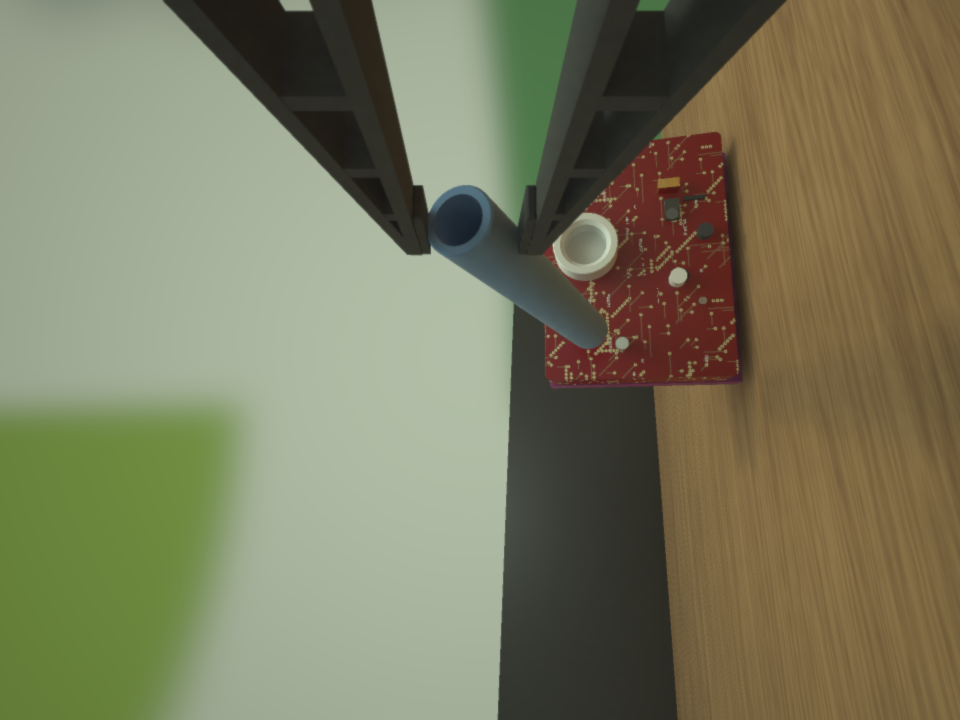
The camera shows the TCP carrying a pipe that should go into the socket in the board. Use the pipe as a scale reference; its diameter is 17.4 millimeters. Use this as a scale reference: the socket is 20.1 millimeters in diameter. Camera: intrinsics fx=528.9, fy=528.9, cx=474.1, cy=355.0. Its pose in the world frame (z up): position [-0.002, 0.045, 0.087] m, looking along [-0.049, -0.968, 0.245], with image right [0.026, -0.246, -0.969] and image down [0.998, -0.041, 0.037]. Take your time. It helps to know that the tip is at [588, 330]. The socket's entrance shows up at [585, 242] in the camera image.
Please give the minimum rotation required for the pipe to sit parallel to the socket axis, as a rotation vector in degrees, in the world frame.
[-10, -1, 0]
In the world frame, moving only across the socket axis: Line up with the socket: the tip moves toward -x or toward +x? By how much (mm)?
-x, 44 mm
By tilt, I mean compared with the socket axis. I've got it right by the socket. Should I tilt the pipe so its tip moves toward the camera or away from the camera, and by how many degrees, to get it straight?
Tip away from the camera, 1.6°
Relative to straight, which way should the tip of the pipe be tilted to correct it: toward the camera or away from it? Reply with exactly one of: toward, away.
away
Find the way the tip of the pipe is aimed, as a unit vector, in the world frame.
[0.11, -0.98, -0.18]
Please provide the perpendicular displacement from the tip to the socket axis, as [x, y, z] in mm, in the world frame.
[-43.7, -4.8, 0.5]
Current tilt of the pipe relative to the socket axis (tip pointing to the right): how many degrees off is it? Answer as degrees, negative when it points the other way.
10.3
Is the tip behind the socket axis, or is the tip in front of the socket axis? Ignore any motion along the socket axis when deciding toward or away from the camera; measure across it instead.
in front
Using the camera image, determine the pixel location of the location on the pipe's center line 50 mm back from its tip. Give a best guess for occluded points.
[558, 304]
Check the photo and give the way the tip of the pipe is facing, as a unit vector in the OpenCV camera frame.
[0.42, 0.15, 0.90]
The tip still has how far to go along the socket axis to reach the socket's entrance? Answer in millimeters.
6 mm
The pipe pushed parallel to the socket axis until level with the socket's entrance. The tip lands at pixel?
[589, 332]
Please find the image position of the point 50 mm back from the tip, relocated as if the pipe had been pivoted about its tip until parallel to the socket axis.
[583, 303]
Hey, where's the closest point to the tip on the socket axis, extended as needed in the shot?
[584, 238]
